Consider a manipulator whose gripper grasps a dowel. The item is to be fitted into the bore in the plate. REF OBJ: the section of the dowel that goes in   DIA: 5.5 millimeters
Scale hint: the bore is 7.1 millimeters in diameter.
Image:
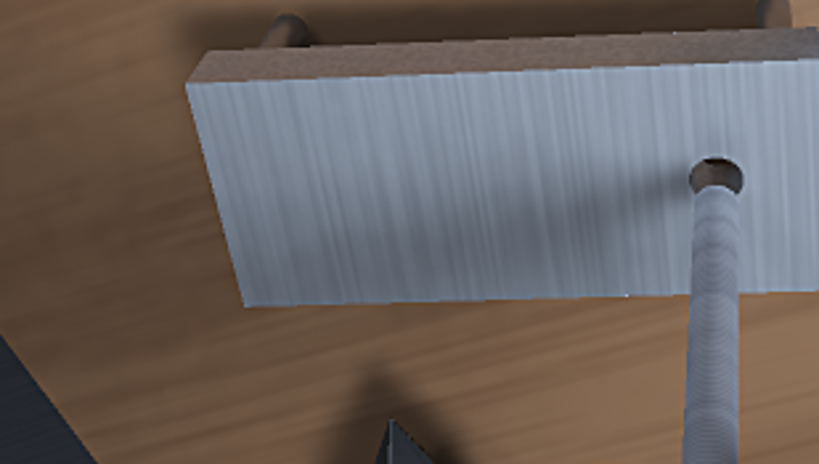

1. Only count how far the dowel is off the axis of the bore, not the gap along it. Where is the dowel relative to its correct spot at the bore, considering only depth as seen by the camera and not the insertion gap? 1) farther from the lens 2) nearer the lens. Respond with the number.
2
